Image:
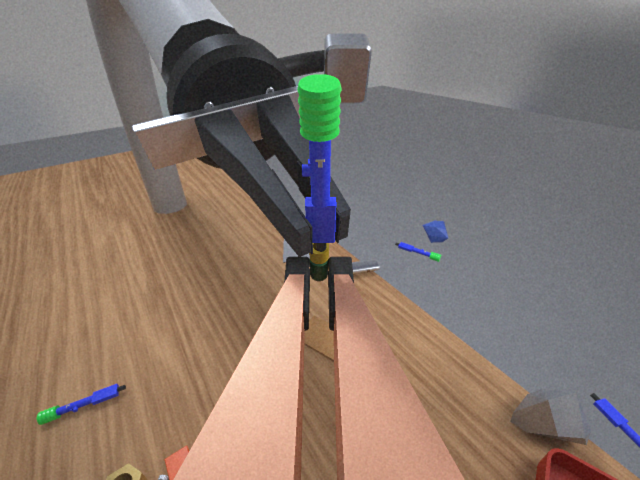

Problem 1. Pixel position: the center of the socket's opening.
(319, 246)

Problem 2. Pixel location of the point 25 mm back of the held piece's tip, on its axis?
(320, 205)

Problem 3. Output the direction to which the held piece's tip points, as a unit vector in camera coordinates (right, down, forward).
[0.01, 0.65, 0.76]

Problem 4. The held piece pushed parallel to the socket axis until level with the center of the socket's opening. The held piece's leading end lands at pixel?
(321, 248)

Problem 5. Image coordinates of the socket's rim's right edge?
(324, 246)

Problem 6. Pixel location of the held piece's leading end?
(321, 248)

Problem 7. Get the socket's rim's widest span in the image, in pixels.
11 px

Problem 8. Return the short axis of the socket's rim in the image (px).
9 px

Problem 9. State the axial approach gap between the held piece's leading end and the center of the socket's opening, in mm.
0.2 mm

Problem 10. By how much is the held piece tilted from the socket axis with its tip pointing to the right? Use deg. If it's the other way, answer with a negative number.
1

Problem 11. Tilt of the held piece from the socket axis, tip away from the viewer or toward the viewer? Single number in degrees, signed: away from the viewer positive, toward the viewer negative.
-1

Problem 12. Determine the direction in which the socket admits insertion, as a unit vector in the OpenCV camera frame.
[0.00, 0.63, 0.78]
